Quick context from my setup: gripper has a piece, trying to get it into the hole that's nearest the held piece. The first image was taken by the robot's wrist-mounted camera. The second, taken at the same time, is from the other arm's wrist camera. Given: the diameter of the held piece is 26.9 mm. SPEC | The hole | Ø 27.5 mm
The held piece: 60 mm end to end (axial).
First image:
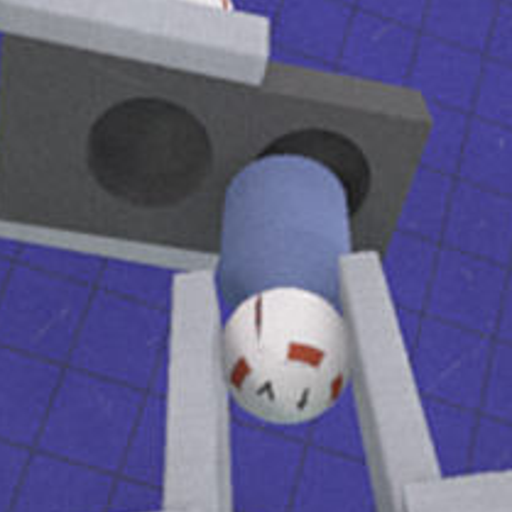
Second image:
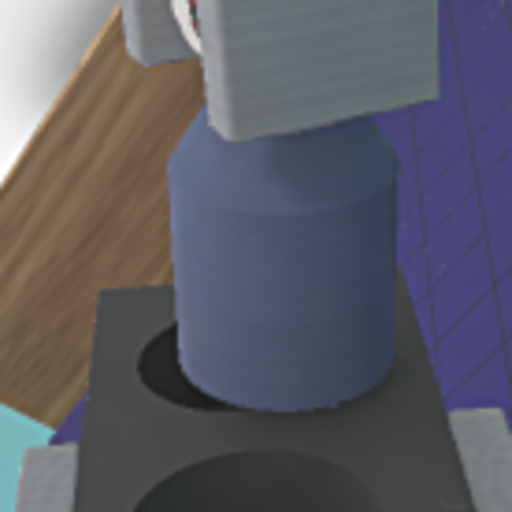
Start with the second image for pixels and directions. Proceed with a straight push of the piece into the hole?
No. Tilt the piece's back end 3° left and 2° away from the camera, pivoting on its leading end. Shift the piece 6 mm left and 5 mm away from the camera. Then guide it straight in.
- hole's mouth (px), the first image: (310, 182)
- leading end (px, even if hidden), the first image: (285, 205)
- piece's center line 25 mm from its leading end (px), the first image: (285, 275)
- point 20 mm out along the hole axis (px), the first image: (317, 232)
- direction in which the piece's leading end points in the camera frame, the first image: [0.00, -0.58, 0.81]
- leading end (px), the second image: (286, 354)
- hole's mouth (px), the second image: (242, 355)
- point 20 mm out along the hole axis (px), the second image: (230, 214)
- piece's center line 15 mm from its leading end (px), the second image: (284, 248)
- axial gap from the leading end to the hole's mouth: 2 mm
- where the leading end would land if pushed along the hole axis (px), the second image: (287, 369)
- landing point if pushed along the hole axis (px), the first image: (284, 199)
